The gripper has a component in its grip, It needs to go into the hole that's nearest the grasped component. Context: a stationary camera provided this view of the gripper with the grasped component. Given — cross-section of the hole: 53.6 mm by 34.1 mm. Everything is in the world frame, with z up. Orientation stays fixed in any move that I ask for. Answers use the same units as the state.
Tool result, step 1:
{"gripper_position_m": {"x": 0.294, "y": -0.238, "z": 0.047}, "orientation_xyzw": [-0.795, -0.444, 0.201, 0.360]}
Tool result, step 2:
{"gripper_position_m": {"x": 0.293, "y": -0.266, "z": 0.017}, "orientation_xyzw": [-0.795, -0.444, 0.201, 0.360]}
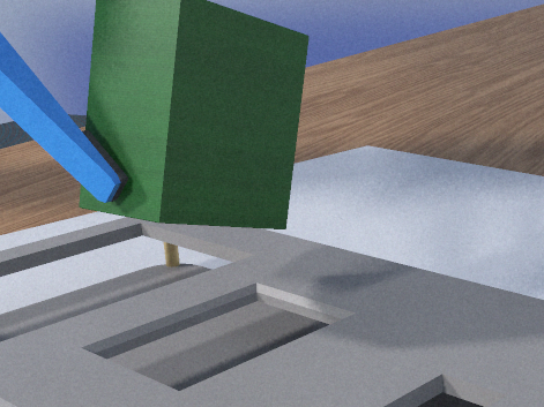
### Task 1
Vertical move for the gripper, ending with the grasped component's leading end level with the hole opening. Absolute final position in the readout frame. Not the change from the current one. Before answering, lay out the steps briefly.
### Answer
Now at {"x": 0.293, "y": -0.266, "z": 0.017}
Move by {"x": 0.000, "y": 0.000, "z": -0.025}
x: 0.293 + 0.000 = 0.293
y: -0.266 + 0.000 = -0.266
z: 0.017 - 0.025 = -0.008
Answer: {"x": 0.293, "y": -0.266, "z": -0.008}
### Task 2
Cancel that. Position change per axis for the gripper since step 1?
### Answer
{"x": -0.001, "y": -0.028, "z": -0.030}
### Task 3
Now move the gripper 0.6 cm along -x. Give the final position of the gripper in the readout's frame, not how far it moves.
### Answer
{"x": 0.287, "y": -0.266, "z": 0.017}
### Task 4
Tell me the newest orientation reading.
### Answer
[-0.795, -0.444, 0.201, 0.360]
